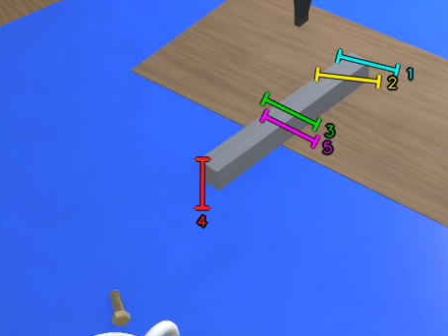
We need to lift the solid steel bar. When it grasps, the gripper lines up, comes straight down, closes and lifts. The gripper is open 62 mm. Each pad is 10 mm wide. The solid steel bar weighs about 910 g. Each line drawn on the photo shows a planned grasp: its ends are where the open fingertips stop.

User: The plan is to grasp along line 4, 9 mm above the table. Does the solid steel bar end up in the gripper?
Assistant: No
